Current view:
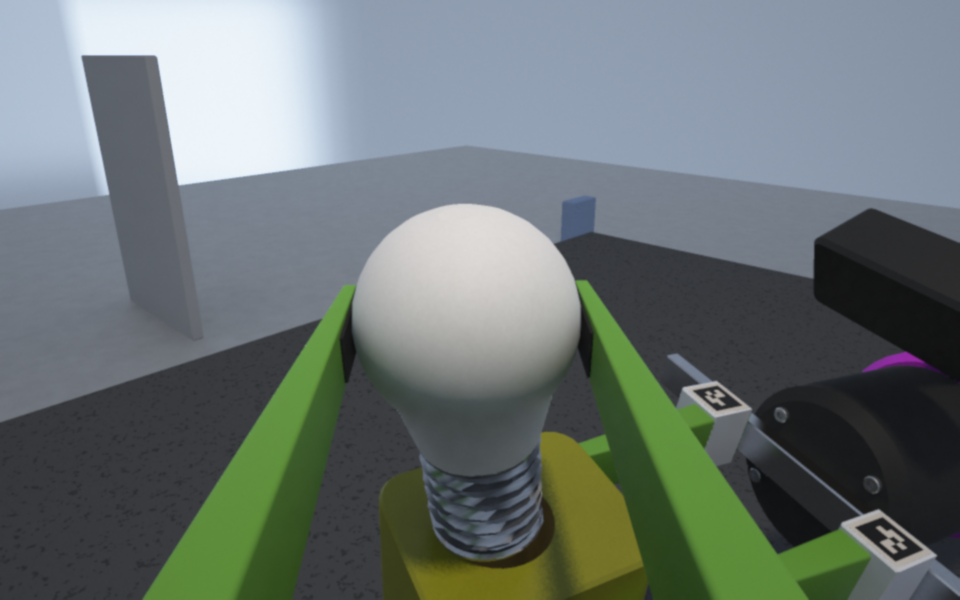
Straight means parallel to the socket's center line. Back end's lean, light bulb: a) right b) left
b
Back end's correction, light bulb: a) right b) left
a
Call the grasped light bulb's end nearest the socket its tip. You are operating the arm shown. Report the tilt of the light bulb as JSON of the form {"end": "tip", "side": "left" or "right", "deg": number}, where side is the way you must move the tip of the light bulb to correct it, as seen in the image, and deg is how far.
{"end": "tip", "side": "left", "deg": 7}
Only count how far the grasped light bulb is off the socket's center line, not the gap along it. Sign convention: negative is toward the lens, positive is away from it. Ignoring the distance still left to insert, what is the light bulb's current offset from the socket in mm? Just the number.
-1.2
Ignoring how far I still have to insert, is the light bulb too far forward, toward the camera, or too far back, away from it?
It's too far forward.
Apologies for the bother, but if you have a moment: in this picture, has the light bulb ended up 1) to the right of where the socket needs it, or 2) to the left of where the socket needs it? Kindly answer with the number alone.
2
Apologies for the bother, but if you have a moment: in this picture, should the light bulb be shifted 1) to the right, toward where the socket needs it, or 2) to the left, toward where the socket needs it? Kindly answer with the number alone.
1
